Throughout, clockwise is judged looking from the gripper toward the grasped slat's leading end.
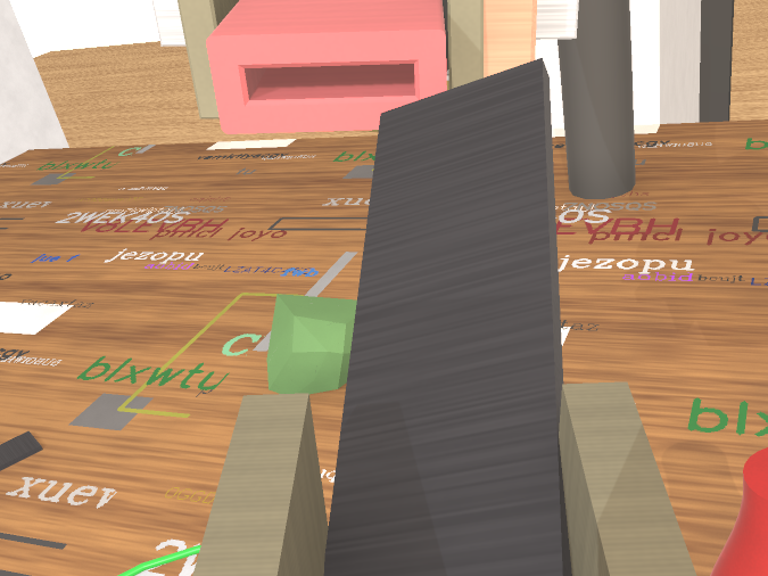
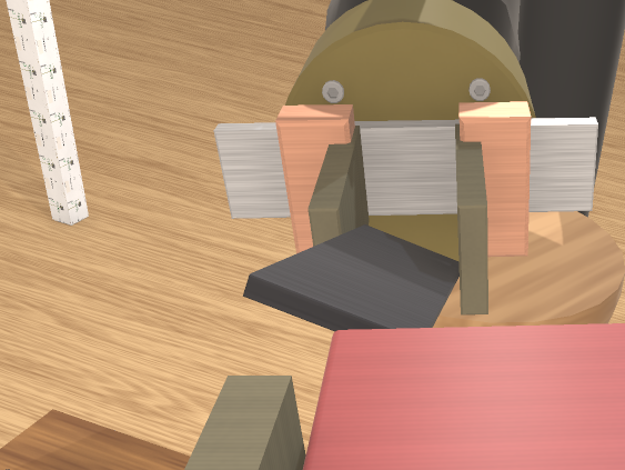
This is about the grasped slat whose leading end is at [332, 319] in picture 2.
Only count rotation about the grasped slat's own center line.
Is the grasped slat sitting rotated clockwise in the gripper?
no
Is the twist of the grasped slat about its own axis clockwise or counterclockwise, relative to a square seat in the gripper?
counterclockwise
